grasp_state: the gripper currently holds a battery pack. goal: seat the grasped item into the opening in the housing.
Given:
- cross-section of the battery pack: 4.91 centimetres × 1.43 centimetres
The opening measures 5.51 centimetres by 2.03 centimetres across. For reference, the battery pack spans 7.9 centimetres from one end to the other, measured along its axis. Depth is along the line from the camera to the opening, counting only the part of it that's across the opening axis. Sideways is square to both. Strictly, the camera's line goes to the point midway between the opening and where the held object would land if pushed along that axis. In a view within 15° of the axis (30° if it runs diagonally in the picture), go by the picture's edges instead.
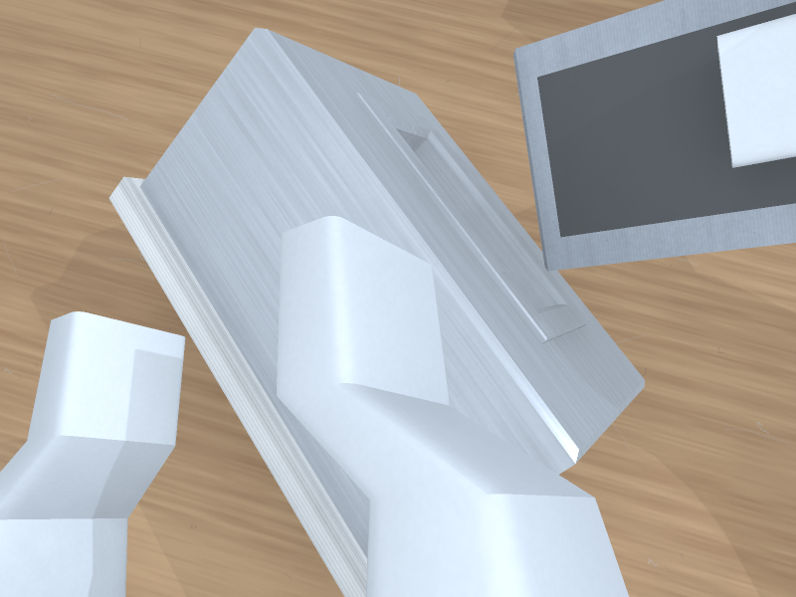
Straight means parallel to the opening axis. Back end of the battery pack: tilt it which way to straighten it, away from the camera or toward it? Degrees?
Away from the camera, 14°
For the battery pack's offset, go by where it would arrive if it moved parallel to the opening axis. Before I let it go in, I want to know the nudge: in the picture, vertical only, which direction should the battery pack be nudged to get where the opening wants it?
Up
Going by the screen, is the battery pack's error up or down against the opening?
The error is down on the screen.
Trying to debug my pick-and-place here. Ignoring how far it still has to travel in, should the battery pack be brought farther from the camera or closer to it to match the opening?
Closer
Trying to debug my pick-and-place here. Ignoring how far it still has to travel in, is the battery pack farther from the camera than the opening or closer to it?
Farther
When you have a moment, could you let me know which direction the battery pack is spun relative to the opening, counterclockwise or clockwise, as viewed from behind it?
Counterclockwise
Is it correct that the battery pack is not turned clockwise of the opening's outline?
Yes
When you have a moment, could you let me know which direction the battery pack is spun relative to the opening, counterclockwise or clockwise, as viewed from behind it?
Counterclockwise
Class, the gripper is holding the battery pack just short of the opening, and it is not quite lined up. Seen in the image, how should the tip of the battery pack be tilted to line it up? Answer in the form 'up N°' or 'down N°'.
down 30°
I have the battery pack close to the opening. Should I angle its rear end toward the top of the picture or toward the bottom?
Top
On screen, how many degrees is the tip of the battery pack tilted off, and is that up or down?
30°, up
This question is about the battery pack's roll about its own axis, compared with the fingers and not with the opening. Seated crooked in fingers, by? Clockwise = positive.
-2°
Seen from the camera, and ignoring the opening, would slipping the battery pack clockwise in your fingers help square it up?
Yes
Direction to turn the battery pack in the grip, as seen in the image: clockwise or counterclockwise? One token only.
clockwise
